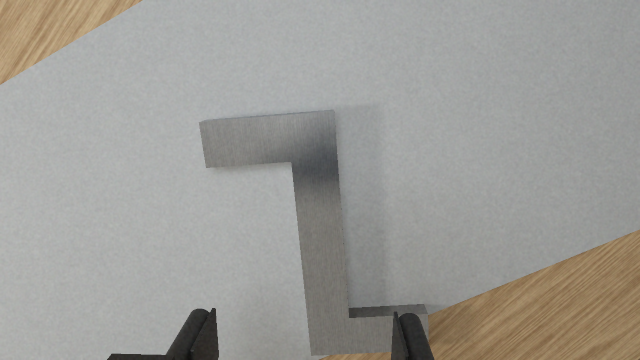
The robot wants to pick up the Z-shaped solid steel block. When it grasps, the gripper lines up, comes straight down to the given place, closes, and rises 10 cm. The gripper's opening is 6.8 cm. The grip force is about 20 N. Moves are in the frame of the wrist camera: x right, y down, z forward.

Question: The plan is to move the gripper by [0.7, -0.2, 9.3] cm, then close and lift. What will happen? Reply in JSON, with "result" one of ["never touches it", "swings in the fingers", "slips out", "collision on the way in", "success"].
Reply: {"result": "success"}

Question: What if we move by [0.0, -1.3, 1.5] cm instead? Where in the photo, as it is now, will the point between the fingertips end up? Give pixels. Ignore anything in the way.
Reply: [305, 288]

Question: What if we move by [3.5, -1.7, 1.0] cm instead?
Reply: [389, 283]

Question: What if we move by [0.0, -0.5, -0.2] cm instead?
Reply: [304, 324]

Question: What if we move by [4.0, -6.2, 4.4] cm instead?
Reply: [387, 175]
